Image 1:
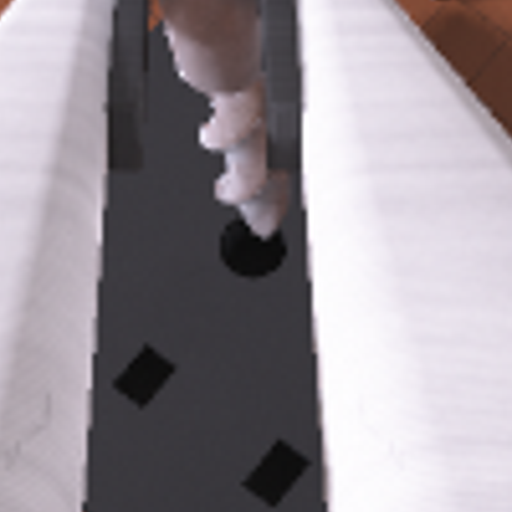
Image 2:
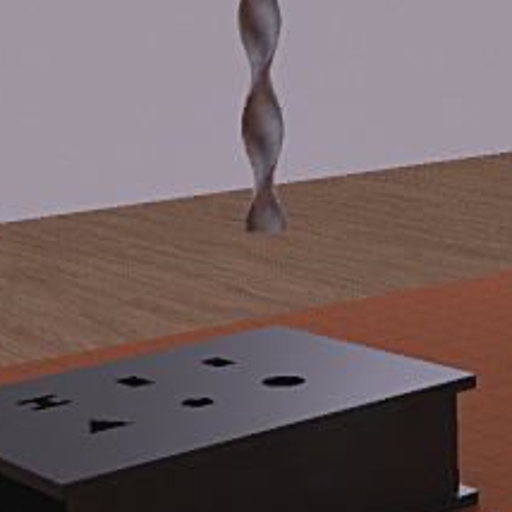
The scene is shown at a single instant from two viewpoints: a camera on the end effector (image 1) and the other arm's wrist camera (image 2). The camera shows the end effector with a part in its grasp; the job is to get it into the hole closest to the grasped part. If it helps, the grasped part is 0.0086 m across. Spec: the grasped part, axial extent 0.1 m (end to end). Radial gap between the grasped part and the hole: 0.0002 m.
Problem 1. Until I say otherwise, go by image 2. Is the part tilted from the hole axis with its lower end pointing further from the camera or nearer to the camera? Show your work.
If it were straight, the part would be seen about 80° from end-on
It's seen about 85° from end-on
Its upper end leans 85 - 80 = 5° further from the camera, so its lower end points nearer to the camera
So: Nearer

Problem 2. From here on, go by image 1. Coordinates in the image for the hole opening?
[253, 246]

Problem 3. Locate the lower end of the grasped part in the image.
[256, 205]

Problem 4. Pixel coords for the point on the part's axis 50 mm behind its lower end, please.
[226, 71]

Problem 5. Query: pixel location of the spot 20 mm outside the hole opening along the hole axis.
[257, 209]

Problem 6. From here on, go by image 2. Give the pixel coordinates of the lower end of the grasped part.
[265, 231]

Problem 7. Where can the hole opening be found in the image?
[283, 381]

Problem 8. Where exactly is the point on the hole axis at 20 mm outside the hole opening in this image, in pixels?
[278, 286]

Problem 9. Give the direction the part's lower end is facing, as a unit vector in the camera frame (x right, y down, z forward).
[0.03, 0.99, 0.12]

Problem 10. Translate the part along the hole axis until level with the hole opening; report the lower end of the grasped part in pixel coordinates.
[272, 380]

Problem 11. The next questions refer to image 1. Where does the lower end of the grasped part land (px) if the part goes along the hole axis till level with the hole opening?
[249, 262]
